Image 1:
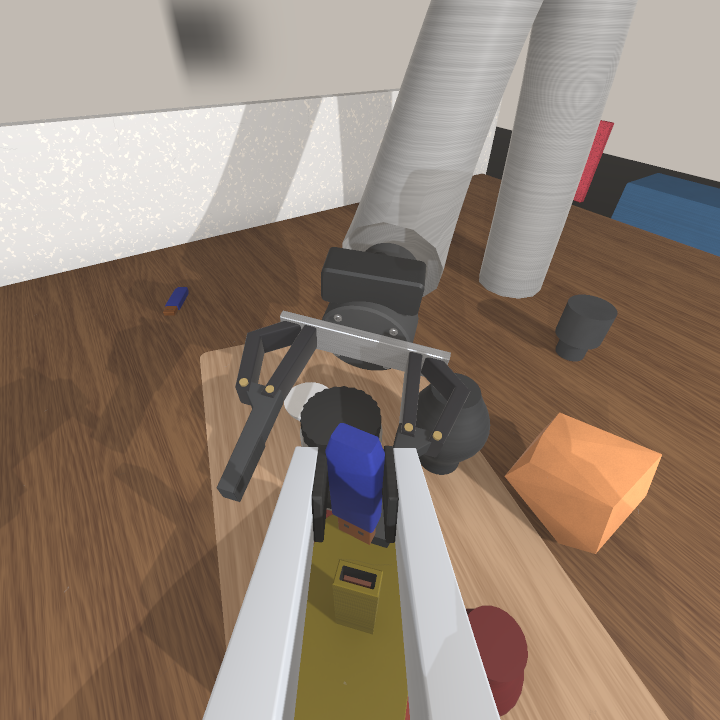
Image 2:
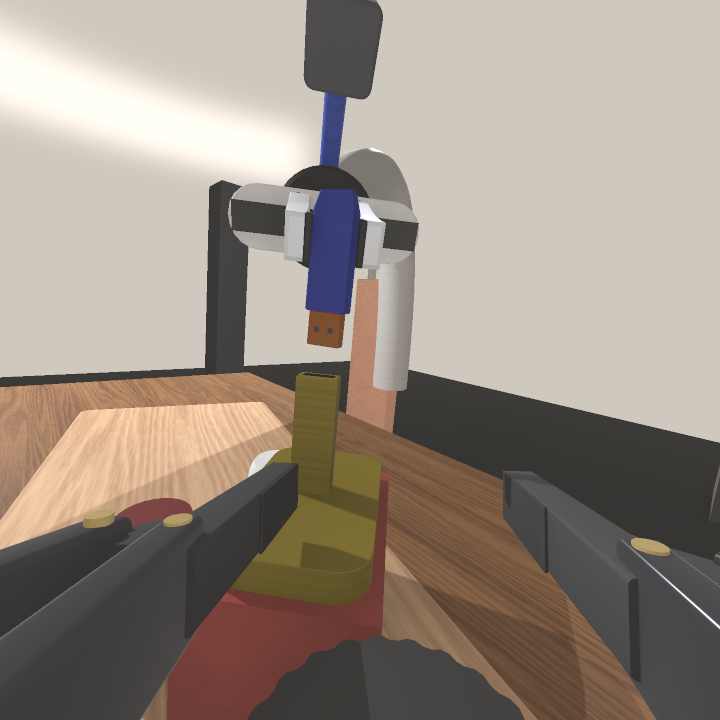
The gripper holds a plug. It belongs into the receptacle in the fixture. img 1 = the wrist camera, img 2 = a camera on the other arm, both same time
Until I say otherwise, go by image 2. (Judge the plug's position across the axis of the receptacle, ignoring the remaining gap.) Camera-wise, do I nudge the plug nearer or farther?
farther
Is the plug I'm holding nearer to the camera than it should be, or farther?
It's nearer than it should be.
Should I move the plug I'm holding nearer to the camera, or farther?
I should move it farther.
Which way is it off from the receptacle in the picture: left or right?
Right
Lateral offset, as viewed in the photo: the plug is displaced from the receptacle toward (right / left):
Right
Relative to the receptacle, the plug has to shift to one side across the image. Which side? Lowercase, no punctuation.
left
